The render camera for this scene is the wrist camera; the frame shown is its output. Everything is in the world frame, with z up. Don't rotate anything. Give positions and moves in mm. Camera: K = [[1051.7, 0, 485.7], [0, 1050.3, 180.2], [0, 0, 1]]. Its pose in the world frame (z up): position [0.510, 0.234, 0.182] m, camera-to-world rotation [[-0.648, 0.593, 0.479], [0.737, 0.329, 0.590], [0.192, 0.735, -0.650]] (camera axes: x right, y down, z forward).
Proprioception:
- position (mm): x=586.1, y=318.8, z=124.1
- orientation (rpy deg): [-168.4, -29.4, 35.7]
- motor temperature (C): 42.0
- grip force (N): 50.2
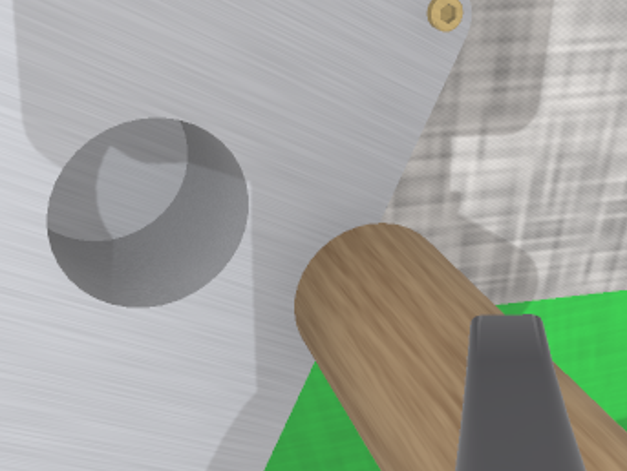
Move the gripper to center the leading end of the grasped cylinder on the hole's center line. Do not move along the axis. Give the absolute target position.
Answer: x=585.2, y=282.6, z=123.5
